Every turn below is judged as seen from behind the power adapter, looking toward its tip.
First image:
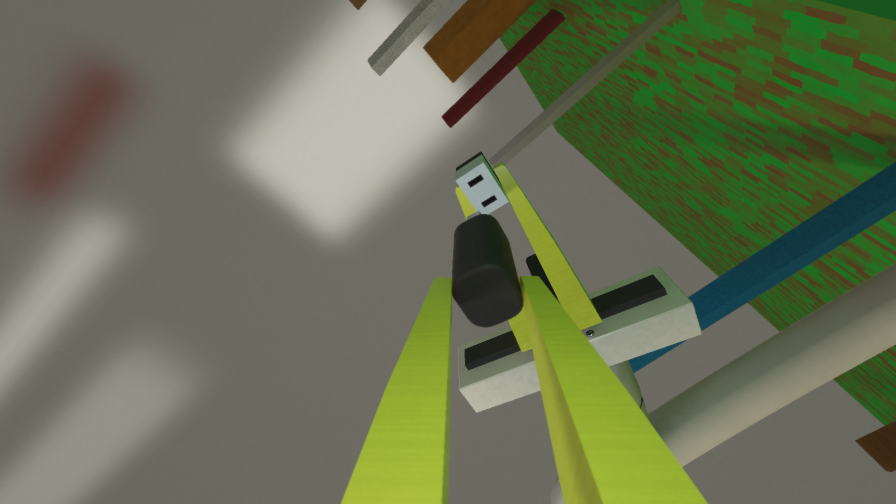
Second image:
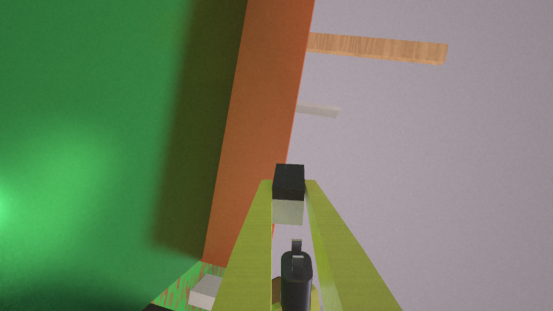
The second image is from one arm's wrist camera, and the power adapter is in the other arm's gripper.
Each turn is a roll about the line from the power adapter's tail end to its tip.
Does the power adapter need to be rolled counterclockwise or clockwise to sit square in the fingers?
Clockwise

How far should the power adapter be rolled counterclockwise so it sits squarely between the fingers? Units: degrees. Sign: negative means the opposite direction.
-28.8
